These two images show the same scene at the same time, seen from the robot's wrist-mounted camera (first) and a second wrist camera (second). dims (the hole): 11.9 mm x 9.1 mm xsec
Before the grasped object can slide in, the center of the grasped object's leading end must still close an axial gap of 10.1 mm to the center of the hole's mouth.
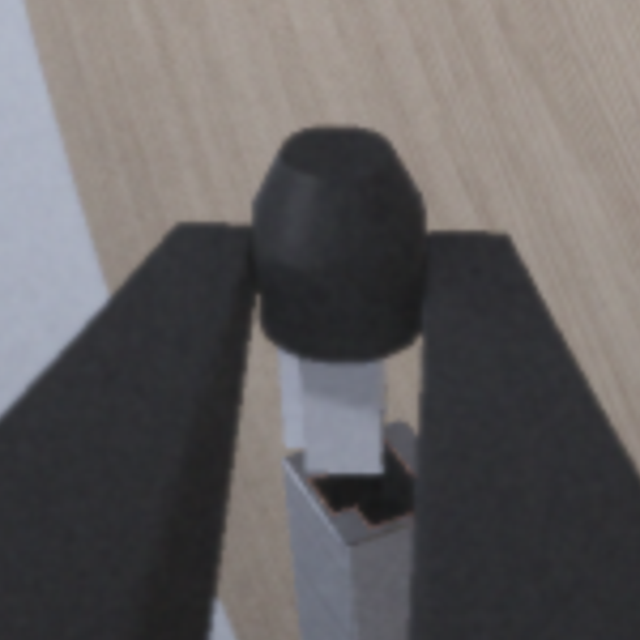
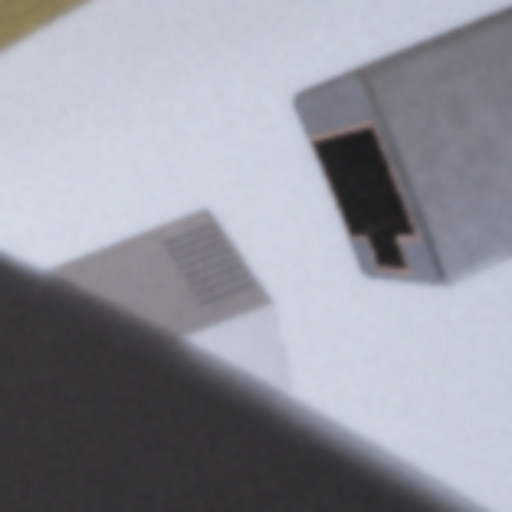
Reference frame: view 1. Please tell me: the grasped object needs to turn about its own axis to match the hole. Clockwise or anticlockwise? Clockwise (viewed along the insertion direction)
anticlockwise

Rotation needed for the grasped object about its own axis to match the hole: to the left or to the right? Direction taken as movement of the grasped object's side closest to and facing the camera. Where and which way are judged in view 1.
right

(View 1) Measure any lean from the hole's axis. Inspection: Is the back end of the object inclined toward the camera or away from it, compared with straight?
The back end is inclined 4° away from the camera.

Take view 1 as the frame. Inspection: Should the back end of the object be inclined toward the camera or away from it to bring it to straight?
The back end should be inclined 4° toward the camera.

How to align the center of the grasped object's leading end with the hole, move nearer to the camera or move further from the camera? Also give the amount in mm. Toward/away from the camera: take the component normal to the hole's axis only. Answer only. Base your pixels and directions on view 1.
further, 2.8 mm
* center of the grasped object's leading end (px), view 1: [347, 435]
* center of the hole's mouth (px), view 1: [374, 479]
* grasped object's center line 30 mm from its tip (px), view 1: [337, 192]
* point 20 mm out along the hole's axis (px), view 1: [369, 347]
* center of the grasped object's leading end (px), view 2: [252, 293]
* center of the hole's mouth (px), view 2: [361, 184]
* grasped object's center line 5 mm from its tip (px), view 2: [178, 321]
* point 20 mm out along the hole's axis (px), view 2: [85, 305]
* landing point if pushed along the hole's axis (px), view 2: [389, 233]
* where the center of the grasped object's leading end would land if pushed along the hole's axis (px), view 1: [351, 499]

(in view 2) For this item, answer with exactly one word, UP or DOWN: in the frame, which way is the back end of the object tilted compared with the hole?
UP

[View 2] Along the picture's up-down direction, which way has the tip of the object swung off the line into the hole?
Downward
